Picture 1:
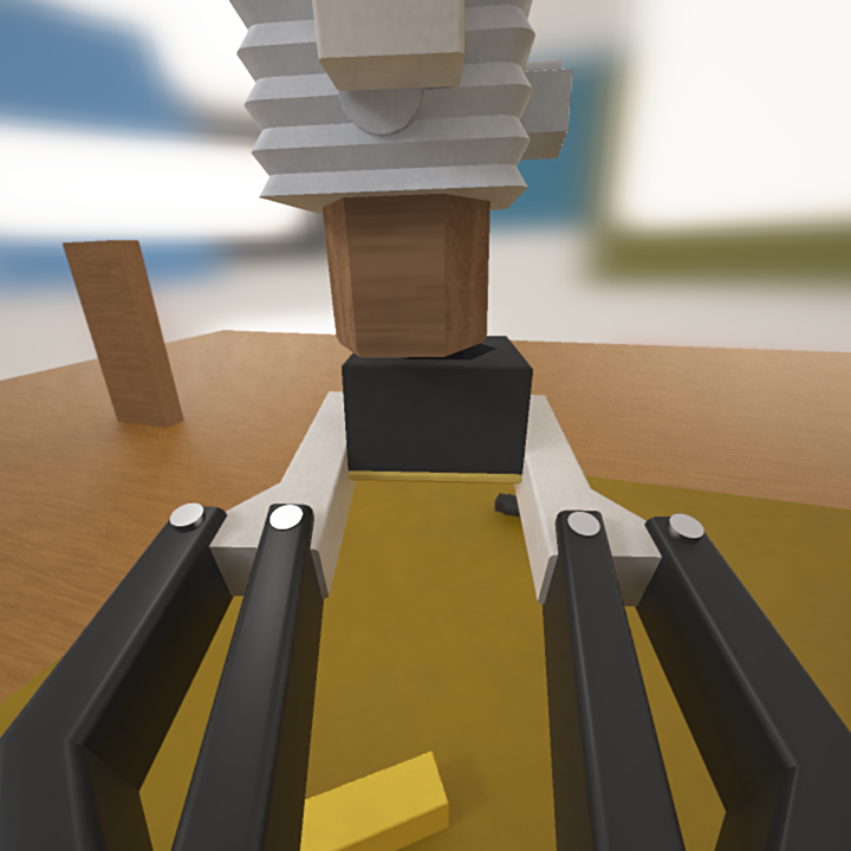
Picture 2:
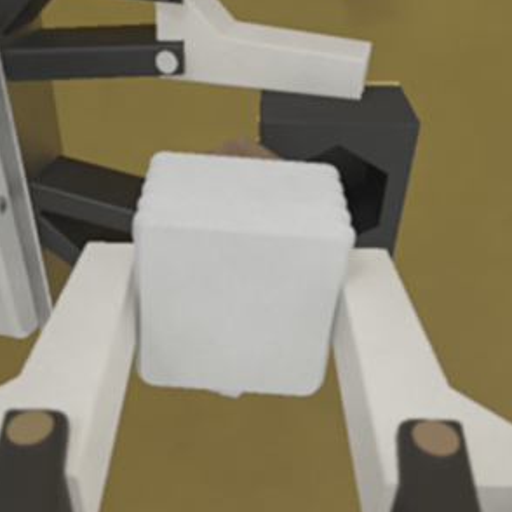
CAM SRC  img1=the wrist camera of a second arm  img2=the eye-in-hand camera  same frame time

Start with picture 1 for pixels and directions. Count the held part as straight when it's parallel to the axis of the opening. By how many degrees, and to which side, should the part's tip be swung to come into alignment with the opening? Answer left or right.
2 degrees, left

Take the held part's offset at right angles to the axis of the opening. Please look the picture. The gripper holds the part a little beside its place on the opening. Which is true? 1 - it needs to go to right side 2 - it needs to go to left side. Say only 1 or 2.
1

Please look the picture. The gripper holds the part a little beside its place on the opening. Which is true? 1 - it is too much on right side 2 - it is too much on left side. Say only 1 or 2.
2

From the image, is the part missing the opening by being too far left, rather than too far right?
Yes

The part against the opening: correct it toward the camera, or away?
away
